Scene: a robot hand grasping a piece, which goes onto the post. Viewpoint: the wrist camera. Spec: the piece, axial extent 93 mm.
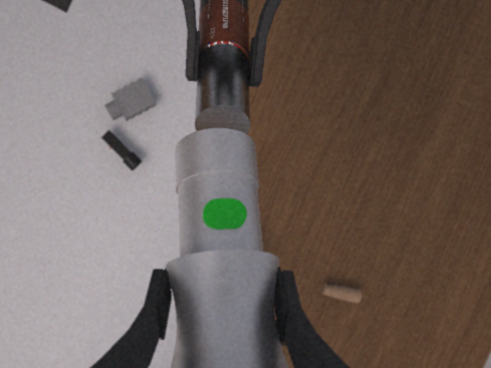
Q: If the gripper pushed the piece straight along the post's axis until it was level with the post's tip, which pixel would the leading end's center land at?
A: (216, 92)
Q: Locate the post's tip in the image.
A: (222, 125)
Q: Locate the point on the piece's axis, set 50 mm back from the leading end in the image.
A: (224, 301)
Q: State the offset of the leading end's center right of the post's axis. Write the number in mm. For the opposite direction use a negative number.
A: -2.4
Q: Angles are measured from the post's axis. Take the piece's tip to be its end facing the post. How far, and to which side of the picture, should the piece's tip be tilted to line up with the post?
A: 4° to the right
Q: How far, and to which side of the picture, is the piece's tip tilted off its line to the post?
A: 4° to the left
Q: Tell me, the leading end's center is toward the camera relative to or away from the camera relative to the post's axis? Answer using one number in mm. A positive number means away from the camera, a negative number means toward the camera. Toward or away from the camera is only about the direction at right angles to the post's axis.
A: -16.7
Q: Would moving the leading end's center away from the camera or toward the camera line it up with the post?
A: away
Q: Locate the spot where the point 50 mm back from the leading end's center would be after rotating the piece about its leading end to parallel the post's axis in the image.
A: (211, 294)
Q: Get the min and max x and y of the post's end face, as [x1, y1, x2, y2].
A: [194, 105, 250, 143]
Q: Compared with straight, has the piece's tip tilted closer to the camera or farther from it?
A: Closer to the camera.
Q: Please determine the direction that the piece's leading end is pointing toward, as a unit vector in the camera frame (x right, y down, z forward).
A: [-0.06, -0.95, 0.29]
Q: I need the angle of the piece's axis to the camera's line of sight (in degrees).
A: 61°
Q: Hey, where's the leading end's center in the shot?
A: (215, 149)
